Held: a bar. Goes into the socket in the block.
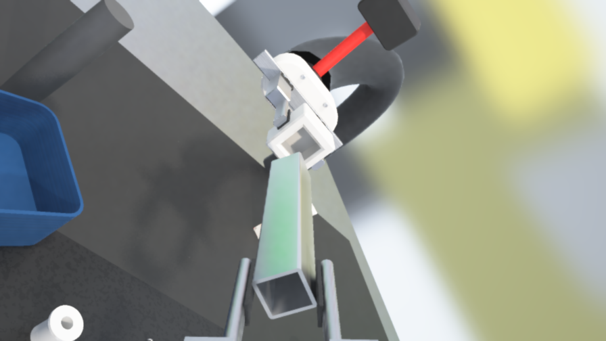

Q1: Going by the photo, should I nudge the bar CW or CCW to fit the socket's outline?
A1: Nudge it 18.7° CCW.

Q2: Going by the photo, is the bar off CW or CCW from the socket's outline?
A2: It's off 18.7° CW.

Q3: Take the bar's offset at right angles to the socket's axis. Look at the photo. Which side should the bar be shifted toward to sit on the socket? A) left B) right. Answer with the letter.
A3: B

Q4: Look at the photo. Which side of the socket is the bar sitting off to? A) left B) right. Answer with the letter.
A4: A

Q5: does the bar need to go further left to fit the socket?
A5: no

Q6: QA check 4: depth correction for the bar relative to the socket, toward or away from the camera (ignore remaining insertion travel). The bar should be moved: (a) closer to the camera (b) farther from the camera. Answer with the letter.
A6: a

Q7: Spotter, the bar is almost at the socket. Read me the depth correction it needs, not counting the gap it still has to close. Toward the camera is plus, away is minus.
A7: +4 mm

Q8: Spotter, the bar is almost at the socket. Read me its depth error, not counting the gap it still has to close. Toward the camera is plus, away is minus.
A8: -4 mm

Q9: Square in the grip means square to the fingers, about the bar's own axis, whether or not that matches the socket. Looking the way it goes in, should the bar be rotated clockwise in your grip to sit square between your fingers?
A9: Yes

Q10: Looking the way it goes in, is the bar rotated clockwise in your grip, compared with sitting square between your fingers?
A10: No
